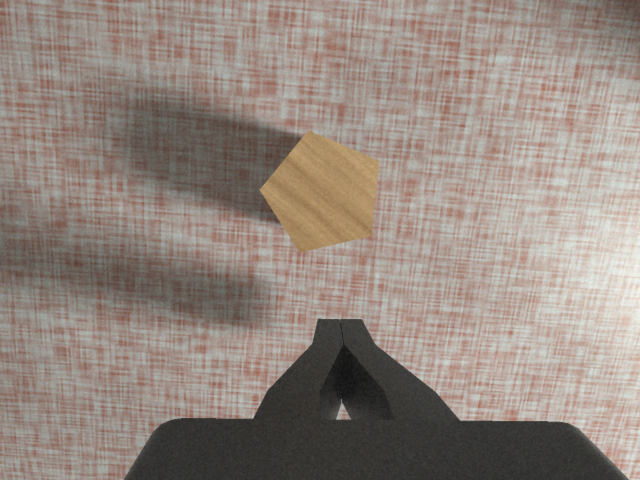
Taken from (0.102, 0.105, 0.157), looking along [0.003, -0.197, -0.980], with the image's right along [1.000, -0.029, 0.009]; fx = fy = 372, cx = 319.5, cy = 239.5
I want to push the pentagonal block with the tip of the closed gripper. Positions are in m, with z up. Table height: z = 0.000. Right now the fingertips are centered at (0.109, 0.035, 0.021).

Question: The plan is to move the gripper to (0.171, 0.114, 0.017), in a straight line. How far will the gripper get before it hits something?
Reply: All the way
